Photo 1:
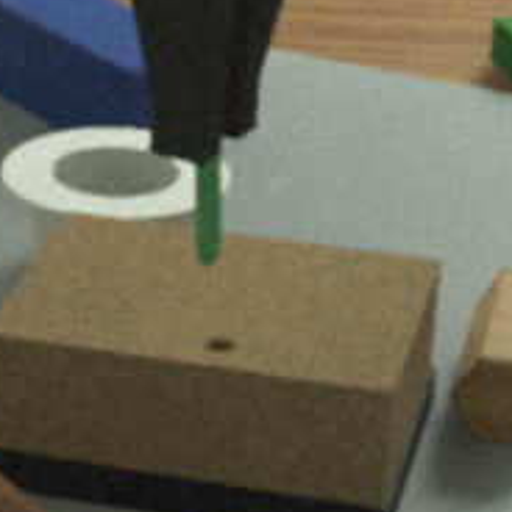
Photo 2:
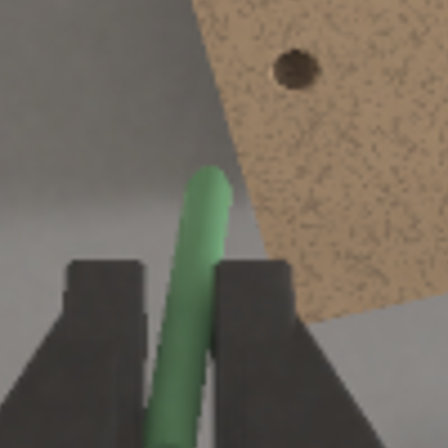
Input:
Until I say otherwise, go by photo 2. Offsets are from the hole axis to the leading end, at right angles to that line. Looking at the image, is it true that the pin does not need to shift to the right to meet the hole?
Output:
No
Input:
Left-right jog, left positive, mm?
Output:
-9.3 mm
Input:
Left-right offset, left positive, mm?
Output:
9.3 mm
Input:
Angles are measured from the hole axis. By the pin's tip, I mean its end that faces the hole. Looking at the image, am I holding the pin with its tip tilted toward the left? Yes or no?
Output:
No
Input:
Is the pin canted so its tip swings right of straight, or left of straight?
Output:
Right
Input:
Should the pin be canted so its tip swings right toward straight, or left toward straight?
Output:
Left
